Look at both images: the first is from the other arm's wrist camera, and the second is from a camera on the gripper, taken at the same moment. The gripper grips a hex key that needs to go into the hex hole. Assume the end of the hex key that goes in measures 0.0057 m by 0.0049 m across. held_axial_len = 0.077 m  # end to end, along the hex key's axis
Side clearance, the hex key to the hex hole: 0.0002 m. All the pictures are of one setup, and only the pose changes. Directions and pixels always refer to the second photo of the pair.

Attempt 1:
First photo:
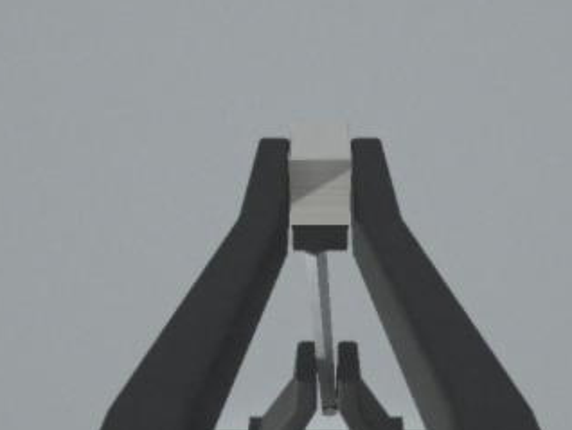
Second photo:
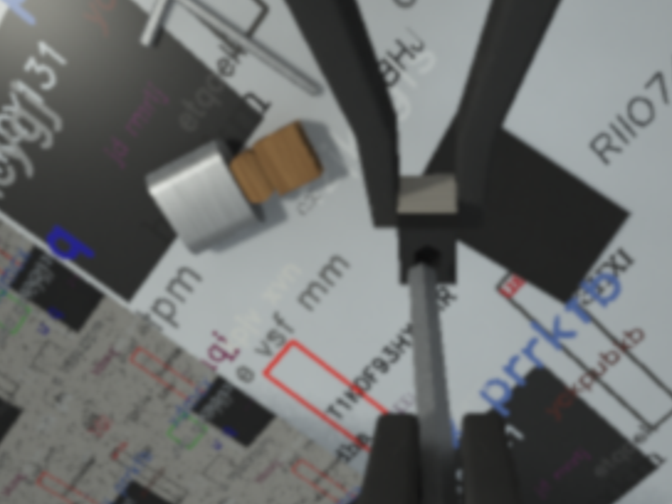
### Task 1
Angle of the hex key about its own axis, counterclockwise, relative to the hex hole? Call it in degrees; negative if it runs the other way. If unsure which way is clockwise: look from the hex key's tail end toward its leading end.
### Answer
-4

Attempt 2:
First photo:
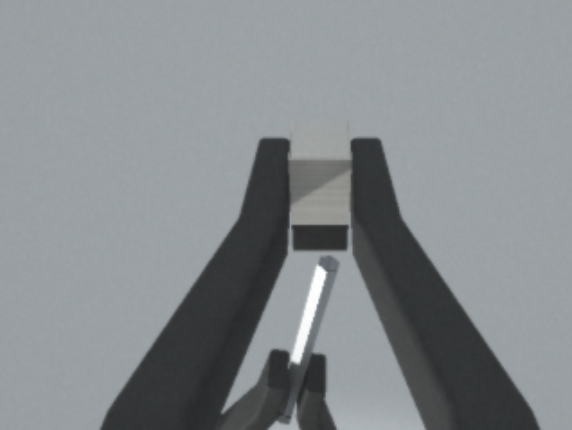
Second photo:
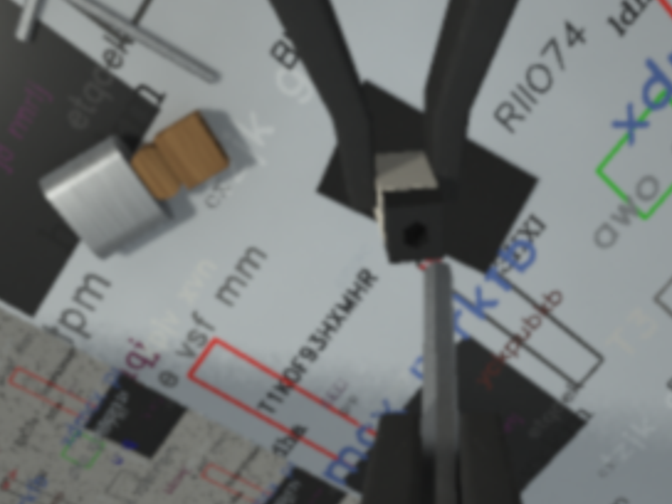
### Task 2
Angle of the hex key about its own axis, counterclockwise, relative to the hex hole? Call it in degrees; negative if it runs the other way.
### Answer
13
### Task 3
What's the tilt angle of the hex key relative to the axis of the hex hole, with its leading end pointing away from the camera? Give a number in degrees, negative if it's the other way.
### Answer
3

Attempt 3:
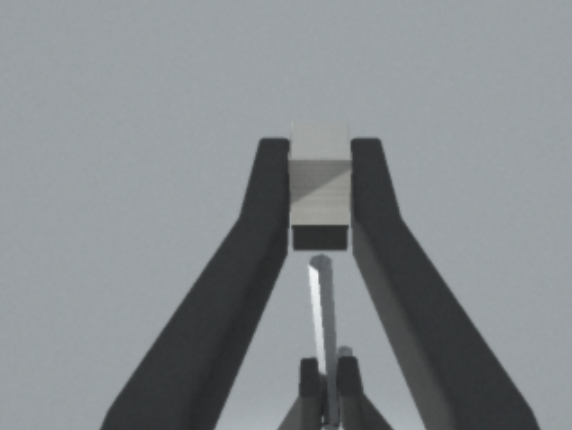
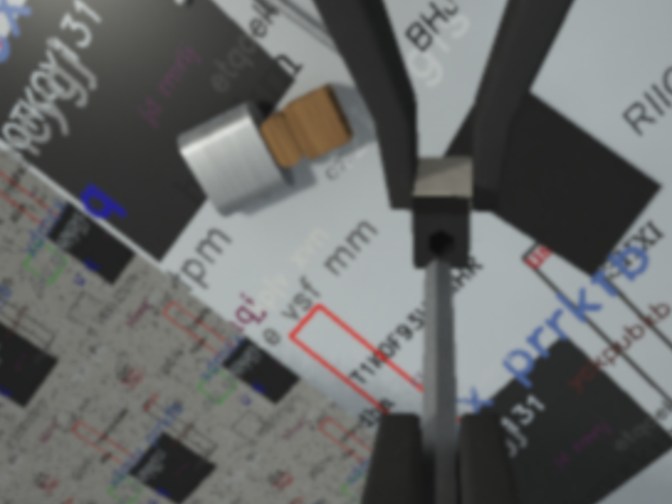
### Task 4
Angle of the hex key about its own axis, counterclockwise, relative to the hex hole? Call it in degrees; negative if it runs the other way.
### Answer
12
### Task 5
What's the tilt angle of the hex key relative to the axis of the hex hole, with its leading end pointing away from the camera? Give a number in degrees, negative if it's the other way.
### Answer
2

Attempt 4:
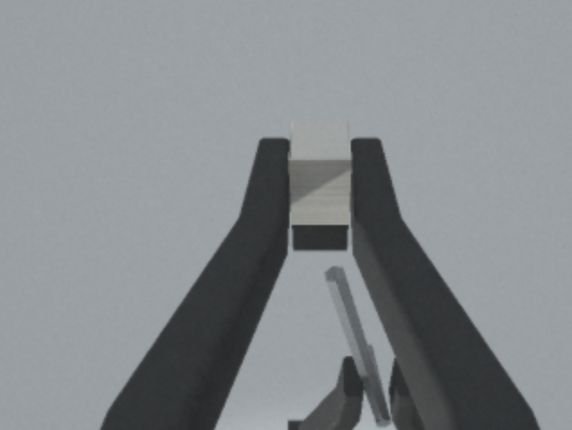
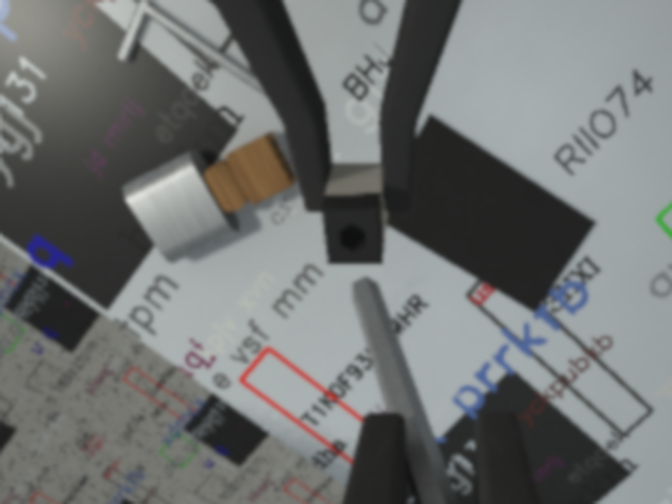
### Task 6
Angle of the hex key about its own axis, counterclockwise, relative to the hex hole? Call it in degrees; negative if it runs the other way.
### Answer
-8
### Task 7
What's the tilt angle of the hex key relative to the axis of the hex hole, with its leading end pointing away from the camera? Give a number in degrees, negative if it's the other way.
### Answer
4

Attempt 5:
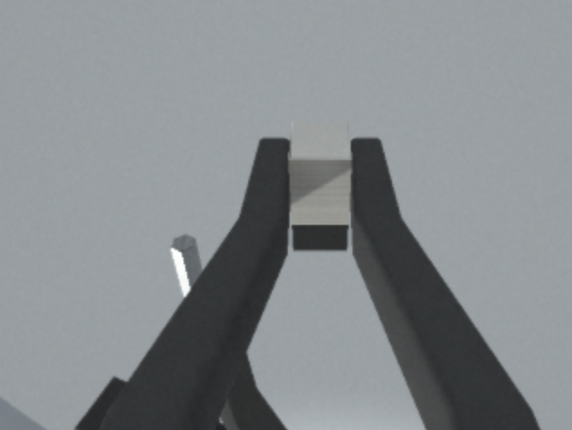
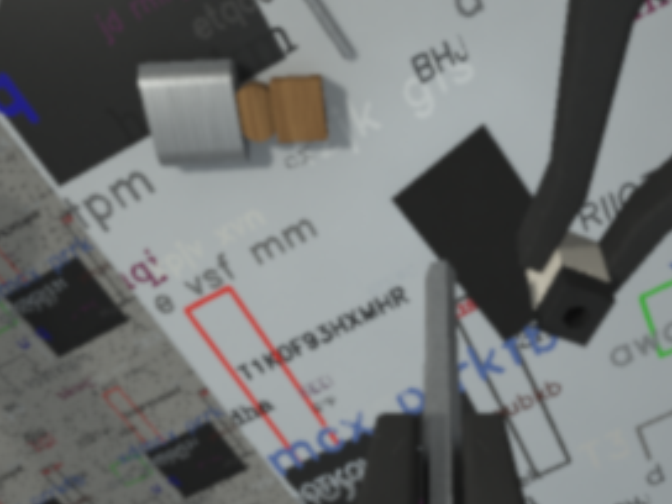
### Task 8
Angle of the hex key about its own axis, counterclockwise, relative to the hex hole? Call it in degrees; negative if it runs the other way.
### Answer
0
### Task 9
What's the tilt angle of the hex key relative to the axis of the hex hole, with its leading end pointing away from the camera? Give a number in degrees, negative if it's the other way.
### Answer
0

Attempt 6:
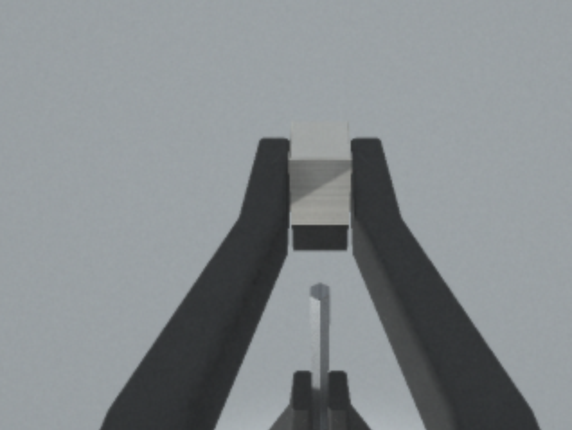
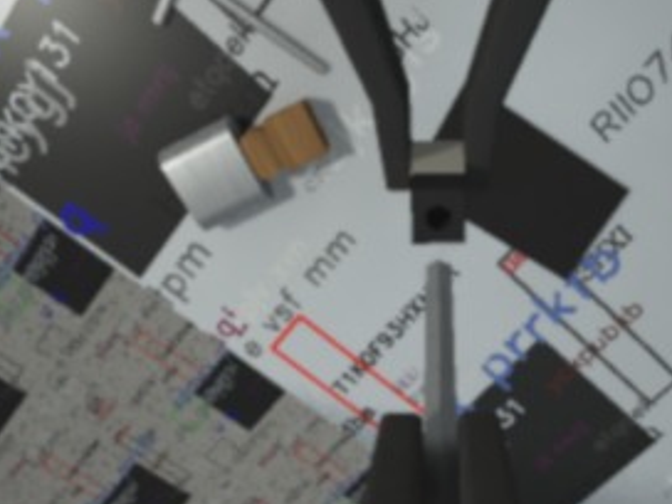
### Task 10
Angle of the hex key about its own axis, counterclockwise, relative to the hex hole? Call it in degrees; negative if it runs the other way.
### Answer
0
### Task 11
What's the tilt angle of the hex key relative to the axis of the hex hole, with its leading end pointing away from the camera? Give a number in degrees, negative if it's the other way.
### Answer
0
